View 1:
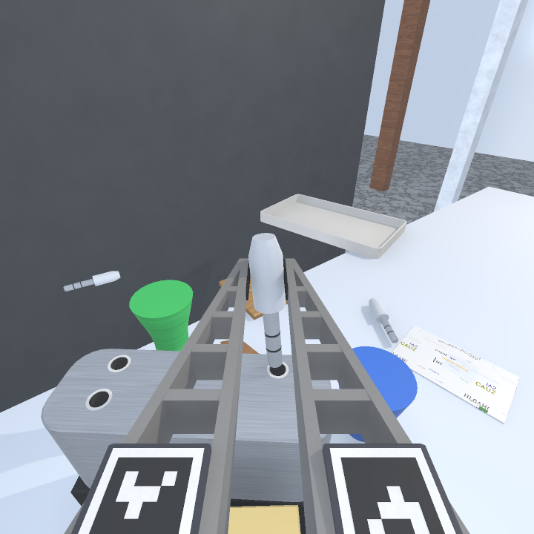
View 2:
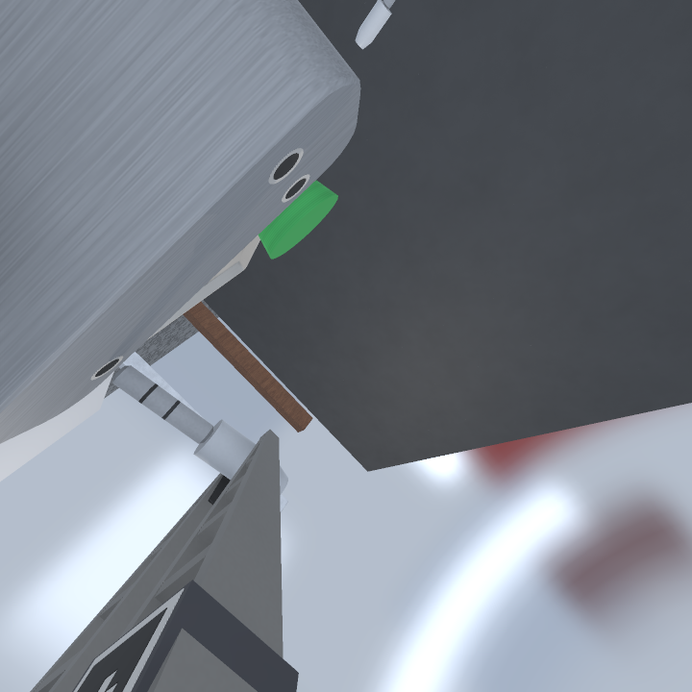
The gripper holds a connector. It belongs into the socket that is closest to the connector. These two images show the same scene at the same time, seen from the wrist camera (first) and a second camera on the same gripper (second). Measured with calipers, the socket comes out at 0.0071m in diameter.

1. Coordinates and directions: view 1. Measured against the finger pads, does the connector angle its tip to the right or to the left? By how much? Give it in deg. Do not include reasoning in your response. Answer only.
5° right
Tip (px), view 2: [118, 372]
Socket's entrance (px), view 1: [277, 369]
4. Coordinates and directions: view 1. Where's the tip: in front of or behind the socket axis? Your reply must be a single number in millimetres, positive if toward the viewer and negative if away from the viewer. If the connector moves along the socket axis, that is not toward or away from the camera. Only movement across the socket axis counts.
-0.4
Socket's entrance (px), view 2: [107, 367]
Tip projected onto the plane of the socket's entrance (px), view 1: [275, 368]
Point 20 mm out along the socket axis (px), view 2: [161, 419]
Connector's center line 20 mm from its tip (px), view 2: [180, 416]
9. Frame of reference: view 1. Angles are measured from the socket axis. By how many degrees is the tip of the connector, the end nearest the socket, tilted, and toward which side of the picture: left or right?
5° to the right
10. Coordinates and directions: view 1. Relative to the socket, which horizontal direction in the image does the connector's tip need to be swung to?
Left
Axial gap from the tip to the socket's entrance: 2.8 mm
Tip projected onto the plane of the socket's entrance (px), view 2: [111, 364]
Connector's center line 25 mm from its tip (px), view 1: [270, 315]
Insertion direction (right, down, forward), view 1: [0.00, 0.84, 0.54]
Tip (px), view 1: [275, 363]
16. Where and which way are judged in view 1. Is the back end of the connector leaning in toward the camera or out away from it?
away
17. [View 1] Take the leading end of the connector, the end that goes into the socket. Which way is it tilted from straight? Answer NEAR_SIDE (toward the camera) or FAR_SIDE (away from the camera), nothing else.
NEAR_SIDE
